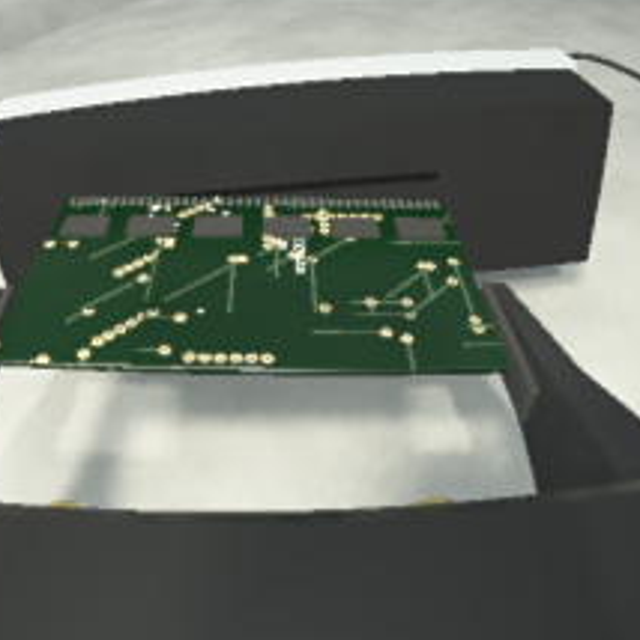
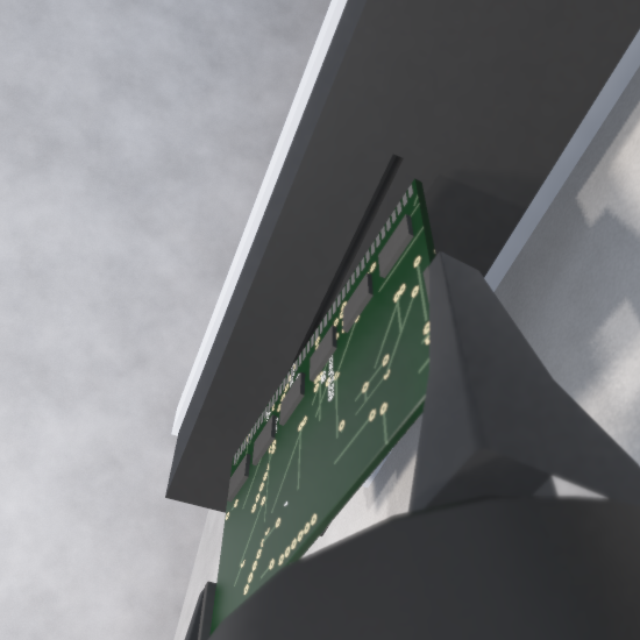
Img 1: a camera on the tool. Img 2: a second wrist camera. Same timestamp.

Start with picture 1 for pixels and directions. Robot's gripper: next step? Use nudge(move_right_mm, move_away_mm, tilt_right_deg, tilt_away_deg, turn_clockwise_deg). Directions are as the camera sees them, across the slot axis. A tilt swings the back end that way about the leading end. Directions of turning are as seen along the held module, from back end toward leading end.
nudge(0.0, 0.3, 2, 0, -6)
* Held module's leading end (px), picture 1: [253, 200]
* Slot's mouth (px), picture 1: [253, 191]
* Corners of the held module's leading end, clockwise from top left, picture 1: [75, 197], [433, 200], [432, 206], [76, 203]
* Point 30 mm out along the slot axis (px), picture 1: [254, 264]
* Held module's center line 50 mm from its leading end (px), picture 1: [246, 349]
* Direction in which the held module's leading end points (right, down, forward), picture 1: [0.04, -0.57, 0.82]
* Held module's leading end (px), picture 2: [313, 339]
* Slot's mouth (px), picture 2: [315, 327]
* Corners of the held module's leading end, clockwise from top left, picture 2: [408, 186], [416, 190], [241, 454], [236, 452]
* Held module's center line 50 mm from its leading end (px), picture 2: [309, 518]
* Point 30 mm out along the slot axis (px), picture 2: [314, 416]
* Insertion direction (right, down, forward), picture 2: [-0.04, -0.65, 0.76]
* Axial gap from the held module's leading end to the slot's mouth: 4.8 mm
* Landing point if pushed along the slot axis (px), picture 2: [313, 326]
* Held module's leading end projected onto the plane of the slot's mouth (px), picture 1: [253, 190]
